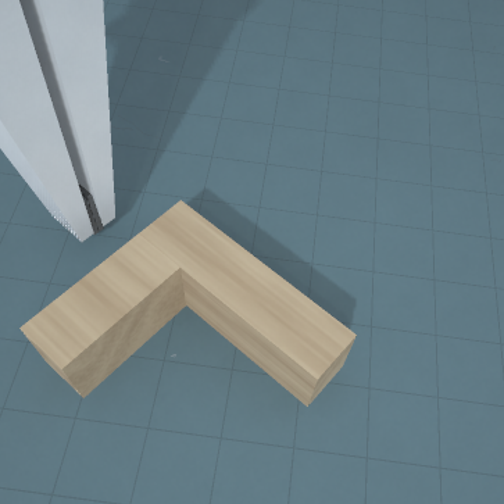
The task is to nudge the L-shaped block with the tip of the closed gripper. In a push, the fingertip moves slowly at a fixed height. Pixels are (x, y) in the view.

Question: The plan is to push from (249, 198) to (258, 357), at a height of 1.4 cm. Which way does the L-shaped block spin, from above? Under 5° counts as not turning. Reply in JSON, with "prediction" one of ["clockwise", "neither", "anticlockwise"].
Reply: {"prediction": "clockwise"}
